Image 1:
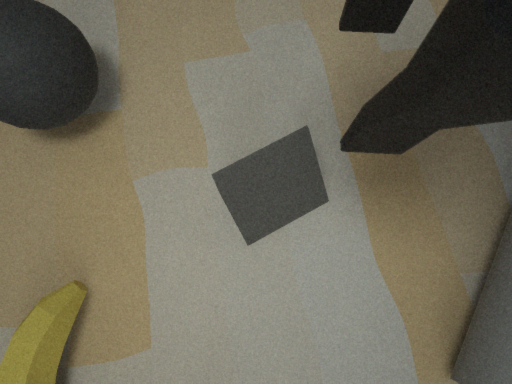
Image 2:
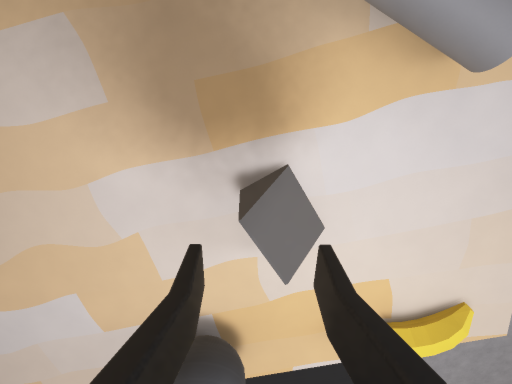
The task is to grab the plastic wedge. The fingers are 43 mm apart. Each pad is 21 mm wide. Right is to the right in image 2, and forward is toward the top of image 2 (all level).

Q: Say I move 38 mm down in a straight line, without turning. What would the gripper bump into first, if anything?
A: Nothing
